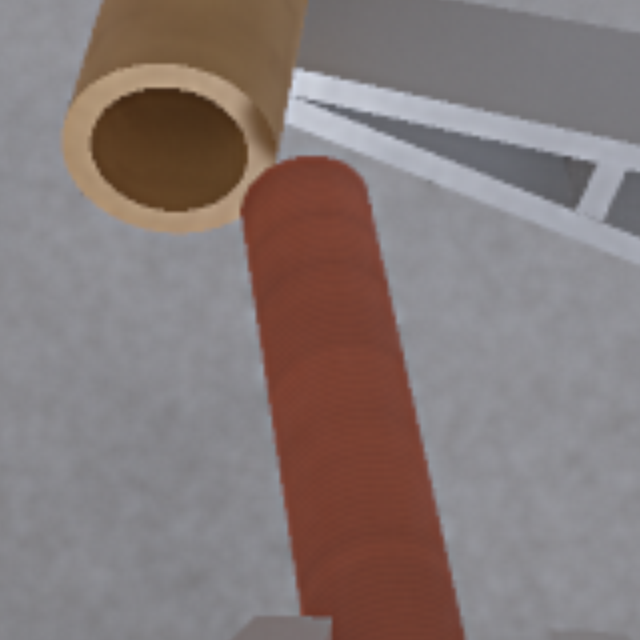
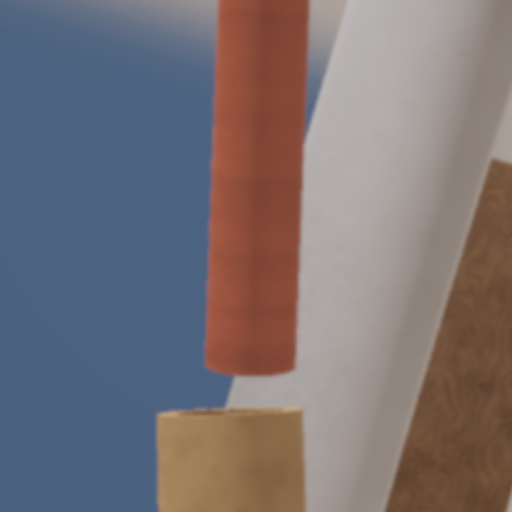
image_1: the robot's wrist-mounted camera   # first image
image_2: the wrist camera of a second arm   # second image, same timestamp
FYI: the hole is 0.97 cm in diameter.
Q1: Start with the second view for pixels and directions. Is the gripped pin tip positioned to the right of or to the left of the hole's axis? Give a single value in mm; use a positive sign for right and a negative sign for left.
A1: +1.9
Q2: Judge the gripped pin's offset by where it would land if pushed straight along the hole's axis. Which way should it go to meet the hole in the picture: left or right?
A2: Left
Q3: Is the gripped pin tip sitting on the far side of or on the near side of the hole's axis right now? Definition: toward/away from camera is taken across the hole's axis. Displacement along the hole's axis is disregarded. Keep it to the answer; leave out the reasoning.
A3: near side
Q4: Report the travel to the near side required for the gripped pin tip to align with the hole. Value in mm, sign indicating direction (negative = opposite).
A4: -8.6
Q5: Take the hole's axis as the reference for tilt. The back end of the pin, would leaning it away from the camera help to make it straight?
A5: Yes
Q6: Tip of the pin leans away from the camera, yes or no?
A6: Yes
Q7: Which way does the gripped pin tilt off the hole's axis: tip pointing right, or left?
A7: left
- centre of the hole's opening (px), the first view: [169, 150]
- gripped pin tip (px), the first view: [305, 206]
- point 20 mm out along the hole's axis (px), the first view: [110, 385]
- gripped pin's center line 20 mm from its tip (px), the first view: [350, 449]
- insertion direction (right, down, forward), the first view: [0.01, -0.49, 0.87]
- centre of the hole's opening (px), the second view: [230, 411]
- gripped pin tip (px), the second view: [250, 365]
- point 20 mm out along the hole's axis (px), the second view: [223, 191]
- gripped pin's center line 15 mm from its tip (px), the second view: [257, 189]
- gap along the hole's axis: 4.2 mm
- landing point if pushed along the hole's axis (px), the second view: [252, 415]
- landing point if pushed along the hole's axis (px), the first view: [312, 161]
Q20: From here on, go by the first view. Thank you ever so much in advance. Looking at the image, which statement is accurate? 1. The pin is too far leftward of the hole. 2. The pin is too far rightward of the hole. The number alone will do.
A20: 2
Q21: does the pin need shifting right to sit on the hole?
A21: no
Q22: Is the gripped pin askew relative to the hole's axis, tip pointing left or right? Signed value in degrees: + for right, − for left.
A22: -13
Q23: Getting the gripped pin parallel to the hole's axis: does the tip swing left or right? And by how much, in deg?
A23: right, 13 degrees
